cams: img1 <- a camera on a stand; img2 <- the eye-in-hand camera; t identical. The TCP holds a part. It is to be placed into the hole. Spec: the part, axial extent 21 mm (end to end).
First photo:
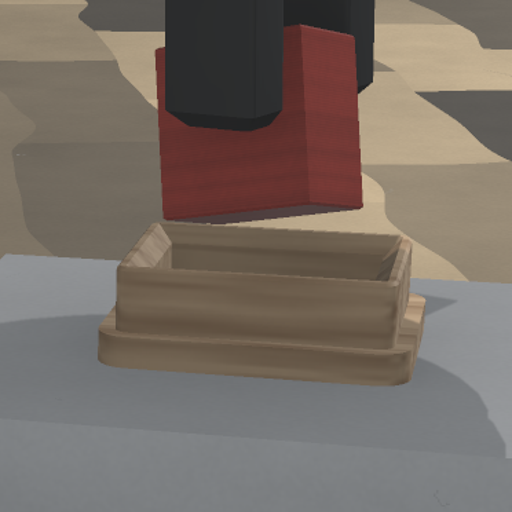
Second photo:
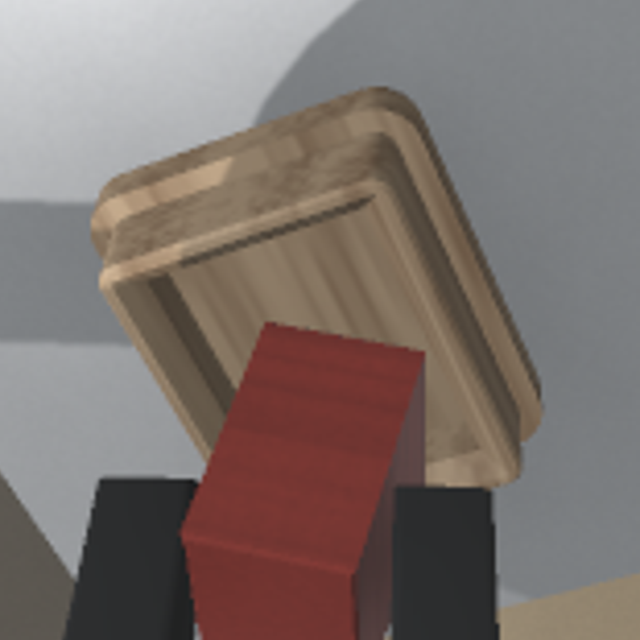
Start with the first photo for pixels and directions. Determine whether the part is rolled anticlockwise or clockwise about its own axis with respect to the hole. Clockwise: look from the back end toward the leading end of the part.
clockwise
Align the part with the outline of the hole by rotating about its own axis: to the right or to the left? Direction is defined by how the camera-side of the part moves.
right
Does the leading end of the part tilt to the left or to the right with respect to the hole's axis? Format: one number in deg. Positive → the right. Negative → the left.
+5.1
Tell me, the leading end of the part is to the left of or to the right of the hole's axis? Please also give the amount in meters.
0.0008 m left
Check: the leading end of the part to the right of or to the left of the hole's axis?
left
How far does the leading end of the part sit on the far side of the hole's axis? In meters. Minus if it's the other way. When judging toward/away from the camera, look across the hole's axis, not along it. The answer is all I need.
-0.0030
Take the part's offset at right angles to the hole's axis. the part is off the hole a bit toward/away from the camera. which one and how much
toward, 3.0 mm
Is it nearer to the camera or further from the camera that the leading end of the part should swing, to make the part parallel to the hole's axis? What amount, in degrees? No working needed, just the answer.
17.5° further
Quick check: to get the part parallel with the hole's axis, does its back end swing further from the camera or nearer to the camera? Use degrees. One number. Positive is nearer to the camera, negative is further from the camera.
+17.5
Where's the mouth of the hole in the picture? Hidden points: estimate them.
(267, 250)
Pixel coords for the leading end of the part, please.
(262, 215)
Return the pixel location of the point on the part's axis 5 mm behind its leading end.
(260, 173)
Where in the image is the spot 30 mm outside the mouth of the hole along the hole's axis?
(277, 0)
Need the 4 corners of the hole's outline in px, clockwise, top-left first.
(172, 227), (385, 239), (371, 276), (145, 262)
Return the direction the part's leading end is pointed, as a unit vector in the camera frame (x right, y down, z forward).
[0.05, 1.00, -0.02]
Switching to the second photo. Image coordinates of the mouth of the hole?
(316, 382)
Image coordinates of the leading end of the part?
(349, 413)
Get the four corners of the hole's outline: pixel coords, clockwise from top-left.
(142, 294), (362, 222), (480, 464), (276, 522)
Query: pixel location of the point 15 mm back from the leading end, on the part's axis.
(297, 566)
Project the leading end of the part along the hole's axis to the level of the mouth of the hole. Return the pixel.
(352, 375)
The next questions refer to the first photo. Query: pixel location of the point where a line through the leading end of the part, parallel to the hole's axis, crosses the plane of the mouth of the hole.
(261, 256)
